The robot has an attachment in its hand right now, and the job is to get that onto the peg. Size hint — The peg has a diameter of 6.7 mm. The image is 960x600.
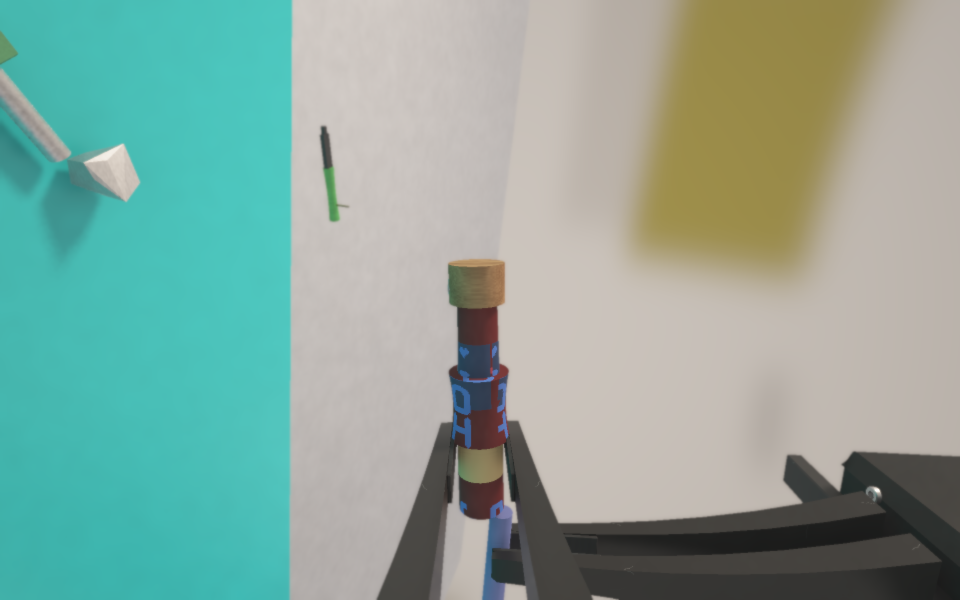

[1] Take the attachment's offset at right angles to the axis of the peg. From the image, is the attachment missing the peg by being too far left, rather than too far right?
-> Yes
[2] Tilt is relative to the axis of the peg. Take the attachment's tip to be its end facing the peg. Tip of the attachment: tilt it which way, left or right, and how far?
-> 5° to the left
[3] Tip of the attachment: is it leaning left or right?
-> Right.
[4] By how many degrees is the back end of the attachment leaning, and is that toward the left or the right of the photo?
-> 5°, toward the left.
